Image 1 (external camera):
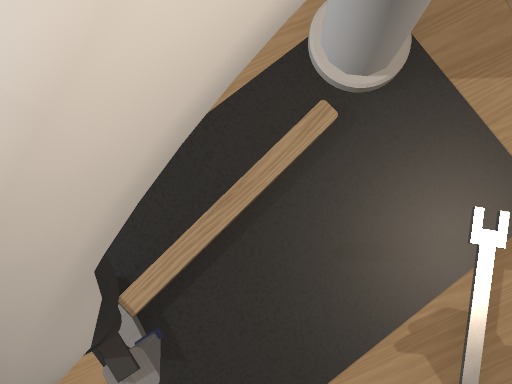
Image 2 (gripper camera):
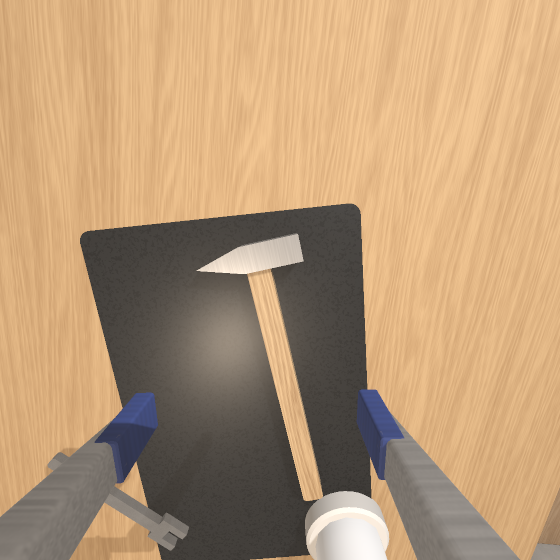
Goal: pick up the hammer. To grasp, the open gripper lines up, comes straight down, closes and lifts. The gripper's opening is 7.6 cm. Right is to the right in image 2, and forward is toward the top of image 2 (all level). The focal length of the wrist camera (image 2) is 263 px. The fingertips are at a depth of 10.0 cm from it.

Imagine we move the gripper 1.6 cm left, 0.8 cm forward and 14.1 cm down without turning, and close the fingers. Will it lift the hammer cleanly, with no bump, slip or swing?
Yes

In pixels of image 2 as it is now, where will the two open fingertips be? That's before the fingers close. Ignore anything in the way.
(210, 294) and (294, 292)

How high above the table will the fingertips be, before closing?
1.0 cm

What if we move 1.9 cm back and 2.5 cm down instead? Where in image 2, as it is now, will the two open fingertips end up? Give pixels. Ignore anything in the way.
(183, 409) and (340, 406)

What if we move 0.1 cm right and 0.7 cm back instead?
(159, 424) and (357, 421)

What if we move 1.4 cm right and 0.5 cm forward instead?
(191, 398) and (394, 395)
